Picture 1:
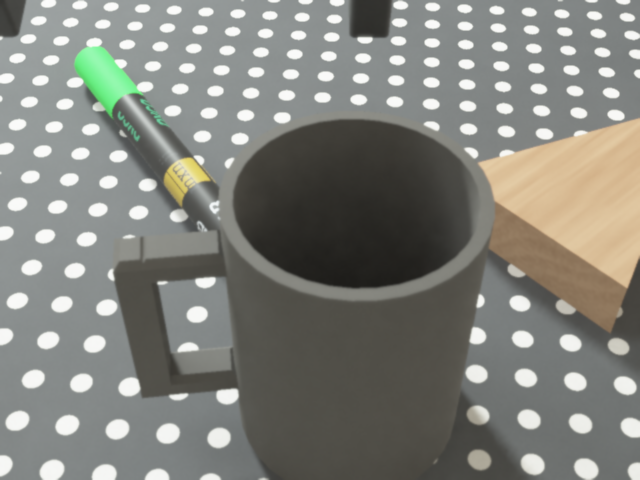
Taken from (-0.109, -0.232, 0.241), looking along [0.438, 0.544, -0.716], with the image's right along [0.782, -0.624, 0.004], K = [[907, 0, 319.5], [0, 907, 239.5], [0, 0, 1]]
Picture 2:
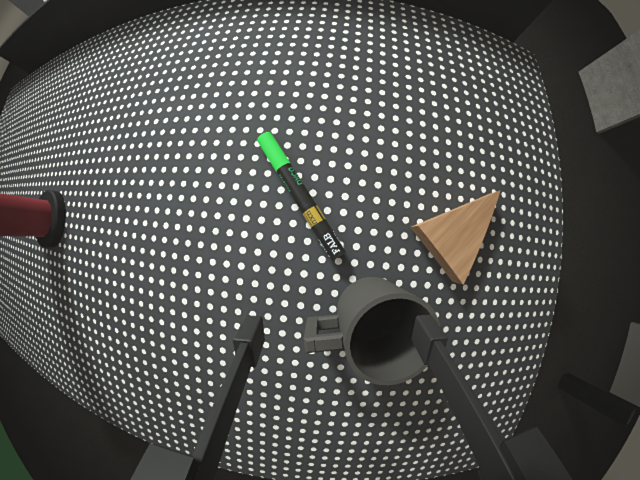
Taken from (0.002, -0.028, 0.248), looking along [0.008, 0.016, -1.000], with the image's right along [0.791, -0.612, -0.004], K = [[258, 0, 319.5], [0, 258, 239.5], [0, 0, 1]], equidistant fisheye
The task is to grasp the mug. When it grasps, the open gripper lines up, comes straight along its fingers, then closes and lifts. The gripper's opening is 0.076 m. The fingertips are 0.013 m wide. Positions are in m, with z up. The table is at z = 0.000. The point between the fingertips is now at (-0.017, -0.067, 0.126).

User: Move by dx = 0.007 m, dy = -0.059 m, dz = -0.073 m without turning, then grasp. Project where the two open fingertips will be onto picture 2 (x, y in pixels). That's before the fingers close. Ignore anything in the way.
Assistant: (337, 350) and (426, 345)

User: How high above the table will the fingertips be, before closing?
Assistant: 0.053 m

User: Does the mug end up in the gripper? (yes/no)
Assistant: yes
